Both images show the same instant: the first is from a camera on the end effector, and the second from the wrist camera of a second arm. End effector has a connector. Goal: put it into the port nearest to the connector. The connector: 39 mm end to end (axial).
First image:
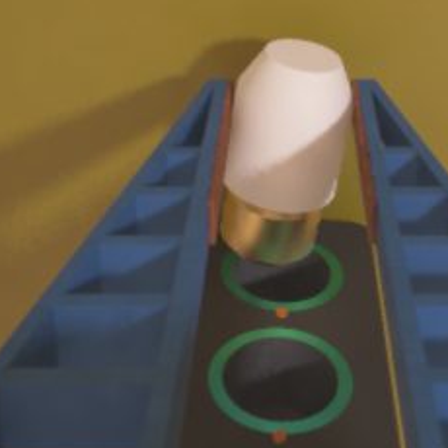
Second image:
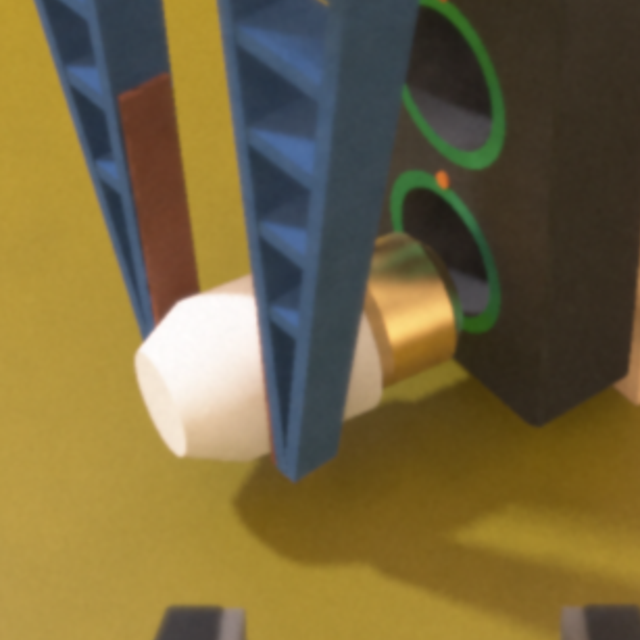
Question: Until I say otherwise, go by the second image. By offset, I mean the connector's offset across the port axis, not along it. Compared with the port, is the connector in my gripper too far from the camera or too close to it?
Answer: It's too close to the camera.
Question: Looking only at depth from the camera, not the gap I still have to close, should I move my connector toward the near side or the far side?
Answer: Toward the far side.
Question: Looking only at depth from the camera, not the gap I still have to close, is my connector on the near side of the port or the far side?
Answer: It's on the near side.
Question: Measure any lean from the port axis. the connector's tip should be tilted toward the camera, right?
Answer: no
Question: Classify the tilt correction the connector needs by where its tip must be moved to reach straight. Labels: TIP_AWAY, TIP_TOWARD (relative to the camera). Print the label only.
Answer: TIP_AWAY
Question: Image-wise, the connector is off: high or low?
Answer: Low
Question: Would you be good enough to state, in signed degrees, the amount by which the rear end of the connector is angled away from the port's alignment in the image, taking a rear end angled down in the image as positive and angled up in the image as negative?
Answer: -5.6°
